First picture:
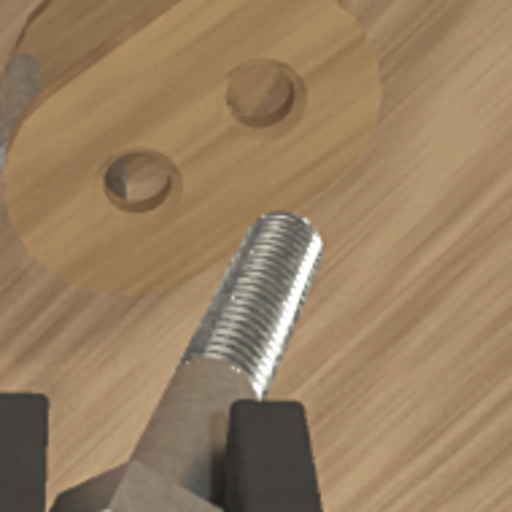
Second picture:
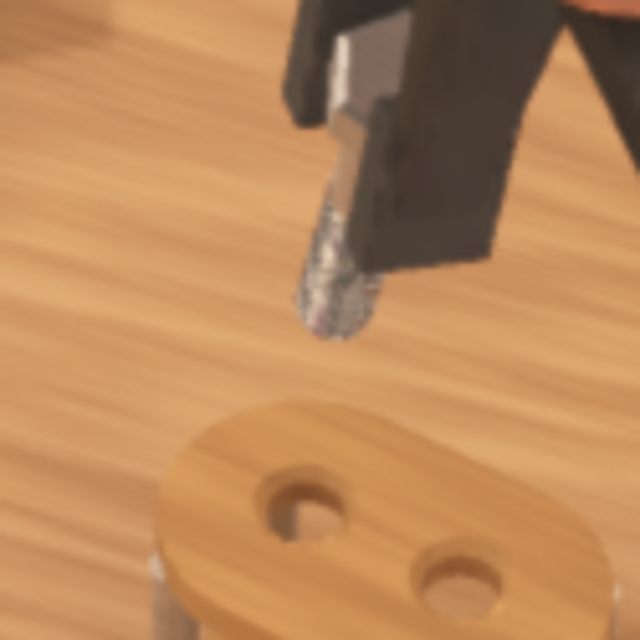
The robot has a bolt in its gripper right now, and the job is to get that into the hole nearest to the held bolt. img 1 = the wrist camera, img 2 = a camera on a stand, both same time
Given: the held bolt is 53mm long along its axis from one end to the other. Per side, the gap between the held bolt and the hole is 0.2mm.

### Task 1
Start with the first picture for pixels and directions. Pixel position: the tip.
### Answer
(285, 244)
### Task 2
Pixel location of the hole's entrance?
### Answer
(261, 100)
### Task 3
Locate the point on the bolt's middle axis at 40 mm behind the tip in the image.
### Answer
(170, 492)
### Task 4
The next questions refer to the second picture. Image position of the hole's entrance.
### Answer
(305, 504)
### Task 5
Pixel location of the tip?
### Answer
(333, 305)
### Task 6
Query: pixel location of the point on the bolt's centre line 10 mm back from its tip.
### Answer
(346, 264)
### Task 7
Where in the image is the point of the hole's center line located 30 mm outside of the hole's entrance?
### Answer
(307, 301)
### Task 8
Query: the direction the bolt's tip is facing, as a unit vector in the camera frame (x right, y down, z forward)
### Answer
[-0.12, 0.43, 0.90]
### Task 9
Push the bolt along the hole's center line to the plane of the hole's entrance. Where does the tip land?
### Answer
(331, 508)
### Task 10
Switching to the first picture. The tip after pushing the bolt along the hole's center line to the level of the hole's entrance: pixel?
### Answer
(249, 117)
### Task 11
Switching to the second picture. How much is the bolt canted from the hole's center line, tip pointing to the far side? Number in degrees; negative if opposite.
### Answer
20
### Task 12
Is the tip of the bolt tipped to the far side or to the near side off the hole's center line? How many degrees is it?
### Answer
Far side, 20 deg
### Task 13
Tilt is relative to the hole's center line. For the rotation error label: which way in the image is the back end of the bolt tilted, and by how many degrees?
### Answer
Right, 7°
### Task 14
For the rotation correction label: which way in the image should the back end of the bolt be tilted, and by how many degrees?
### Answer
Left, 7°
